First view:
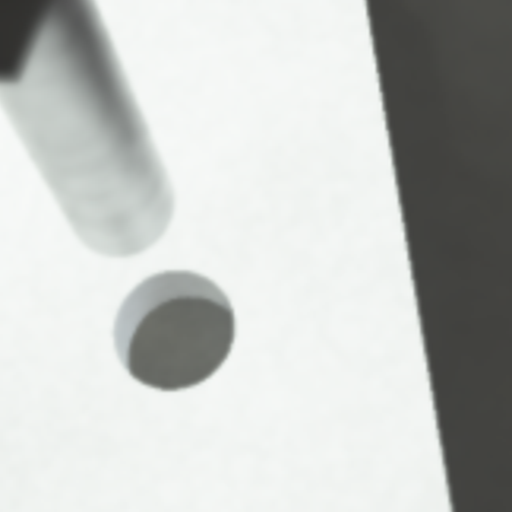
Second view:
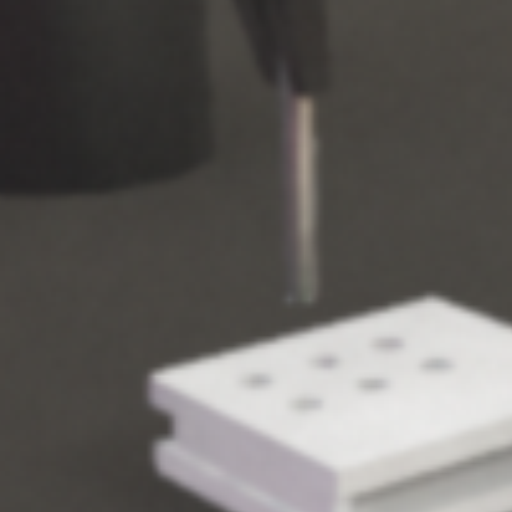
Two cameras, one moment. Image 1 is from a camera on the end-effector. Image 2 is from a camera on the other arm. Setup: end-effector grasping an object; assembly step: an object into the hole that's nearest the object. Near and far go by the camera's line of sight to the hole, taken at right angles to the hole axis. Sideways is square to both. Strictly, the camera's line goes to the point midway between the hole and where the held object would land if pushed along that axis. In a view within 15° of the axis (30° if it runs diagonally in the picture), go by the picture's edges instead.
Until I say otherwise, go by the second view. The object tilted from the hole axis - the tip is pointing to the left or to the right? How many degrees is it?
0.0 degrees
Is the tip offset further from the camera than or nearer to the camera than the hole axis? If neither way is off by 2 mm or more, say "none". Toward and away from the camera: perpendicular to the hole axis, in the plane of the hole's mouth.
none
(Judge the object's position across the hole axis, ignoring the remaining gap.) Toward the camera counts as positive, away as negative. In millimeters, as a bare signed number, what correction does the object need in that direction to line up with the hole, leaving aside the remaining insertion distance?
-0.7
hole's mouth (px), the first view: (173, 330)
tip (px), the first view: (122, 206)
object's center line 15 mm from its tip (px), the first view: (52, 66)
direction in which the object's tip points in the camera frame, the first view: [0.24, 0.11, 0.96]
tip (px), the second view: (301, 298)
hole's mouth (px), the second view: (304, 404)
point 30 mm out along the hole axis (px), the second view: (298, 205)
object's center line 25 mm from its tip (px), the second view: (296, 121)
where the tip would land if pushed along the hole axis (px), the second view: (304, 405)
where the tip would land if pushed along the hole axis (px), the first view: (178, 317)
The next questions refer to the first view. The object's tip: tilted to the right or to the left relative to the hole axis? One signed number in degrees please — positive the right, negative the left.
0.0
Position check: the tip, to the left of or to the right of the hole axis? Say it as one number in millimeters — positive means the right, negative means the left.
+0.5
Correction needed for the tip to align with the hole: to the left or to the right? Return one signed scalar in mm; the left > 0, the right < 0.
+0.5
